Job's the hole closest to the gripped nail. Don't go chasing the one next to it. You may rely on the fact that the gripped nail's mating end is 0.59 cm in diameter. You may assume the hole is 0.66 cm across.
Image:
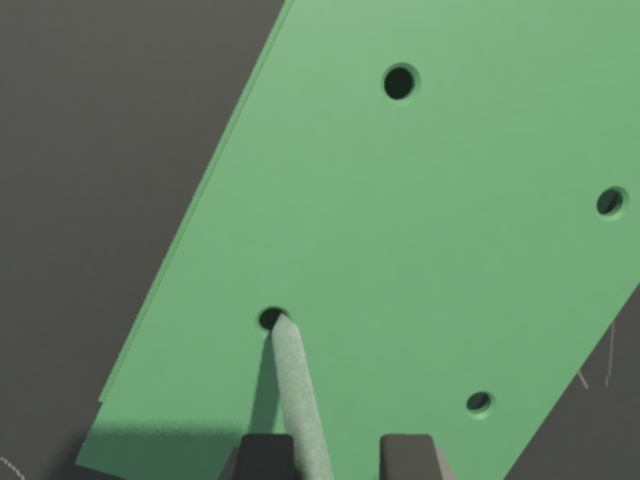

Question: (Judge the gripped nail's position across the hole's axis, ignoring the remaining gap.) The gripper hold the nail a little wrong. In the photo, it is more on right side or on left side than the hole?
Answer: Right side

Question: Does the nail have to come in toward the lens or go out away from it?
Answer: out

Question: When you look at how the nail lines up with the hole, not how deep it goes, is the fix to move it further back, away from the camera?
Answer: Yes
